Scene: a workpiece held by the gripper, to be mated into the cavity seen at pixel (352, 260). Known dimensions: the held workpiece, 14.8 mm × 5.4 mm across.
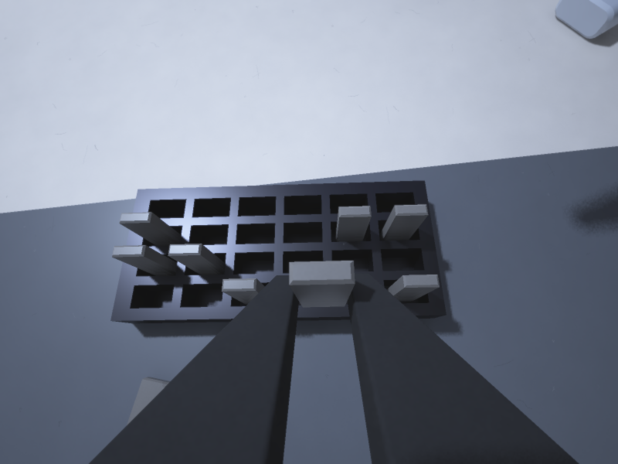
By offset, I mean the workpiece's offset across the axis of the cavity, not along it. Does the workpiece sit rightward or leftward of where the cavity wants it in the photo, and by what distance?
Leftward, 15.4 mm
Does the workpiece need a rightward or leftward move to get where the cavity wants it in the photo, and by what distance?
Rightward, 15.4 mm
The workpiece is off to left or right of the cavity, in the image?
Left
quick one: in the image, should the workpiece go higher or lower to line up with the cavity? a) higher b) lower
a
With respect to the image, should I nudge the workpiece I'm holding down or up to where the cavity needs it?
up
